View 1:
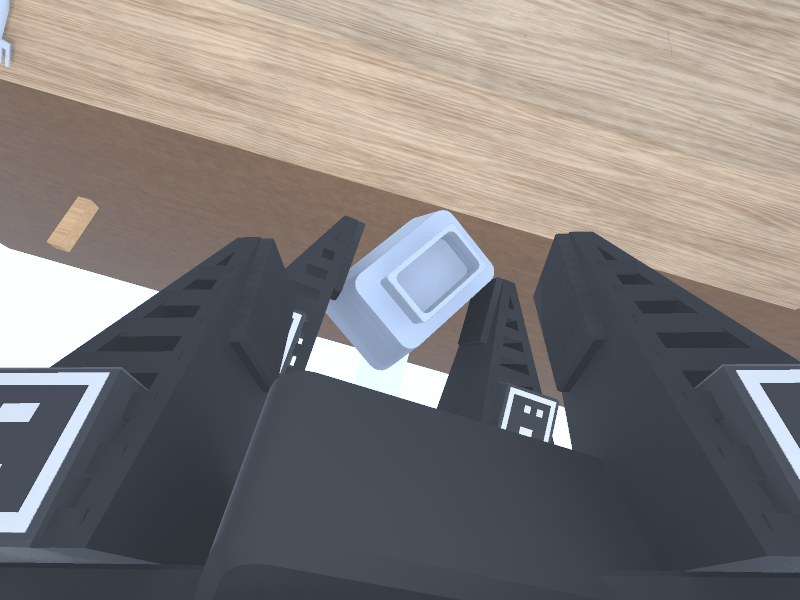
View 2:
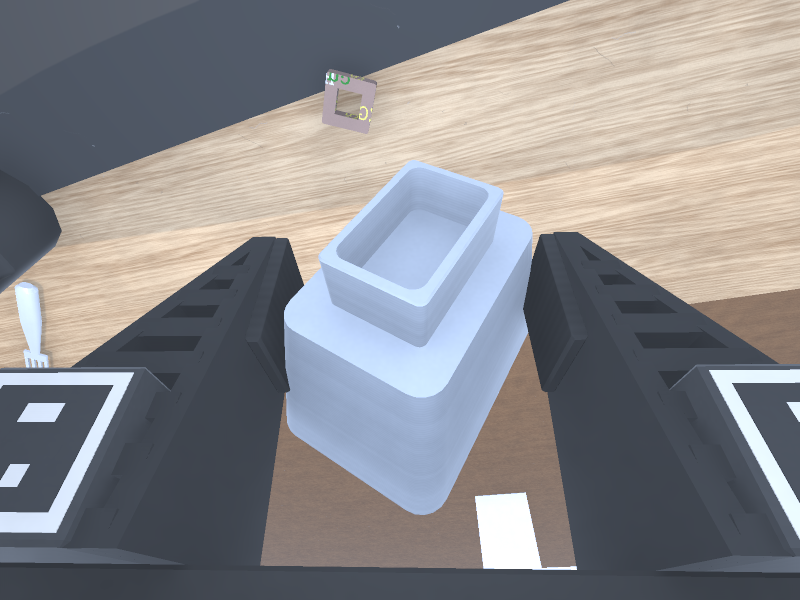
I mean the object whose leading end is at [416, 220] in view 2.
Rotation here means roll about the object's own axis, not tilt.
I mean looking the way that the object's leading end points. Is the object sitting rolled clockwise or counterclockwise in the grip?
Counterclockwise
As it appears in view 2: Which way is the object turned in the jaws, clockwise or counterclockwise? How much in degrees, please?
30.7° clockwise
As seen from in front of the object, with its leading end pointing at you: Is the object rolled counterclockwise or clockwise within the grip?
Clockwise
